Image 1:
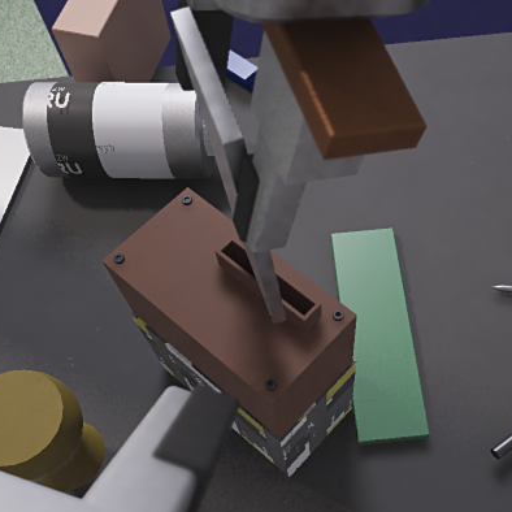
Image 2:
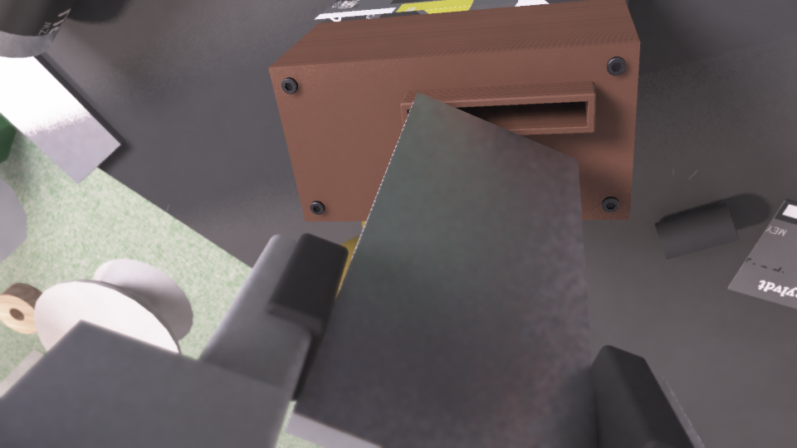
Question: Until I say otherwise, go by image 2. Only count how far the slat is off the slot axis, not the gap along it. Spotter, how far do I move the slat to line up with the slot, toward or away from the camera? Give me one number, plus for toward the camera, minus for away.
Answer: +2.4 mm
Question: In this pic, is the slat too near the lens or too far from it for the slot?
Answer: Too far
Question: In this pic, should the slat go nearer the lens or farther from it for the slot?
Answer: Nearer
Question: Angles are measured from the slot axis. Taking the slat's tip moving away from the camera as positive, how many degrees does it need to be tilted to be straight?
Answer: 3°
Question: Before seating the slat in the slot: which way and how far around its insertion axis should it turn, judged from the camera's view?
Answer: counterclockwise 28°
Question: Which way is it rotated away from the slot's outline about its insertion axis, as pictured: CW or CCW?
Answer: CW
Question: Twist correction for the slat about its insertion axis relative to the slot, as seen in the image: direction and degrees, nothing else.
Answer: counterclockwise 28°
